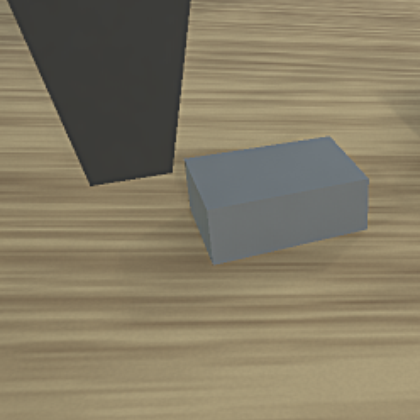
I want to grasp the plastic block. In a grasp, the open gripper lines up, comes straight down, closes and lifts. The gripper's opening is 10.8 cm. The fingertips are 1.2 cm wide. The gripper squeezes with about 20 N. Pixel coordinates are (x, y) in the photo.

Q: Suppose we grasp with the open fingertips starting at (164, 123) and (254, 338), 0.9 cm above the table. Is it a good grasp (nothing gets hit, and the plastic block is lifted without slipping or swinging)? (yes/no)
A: yes
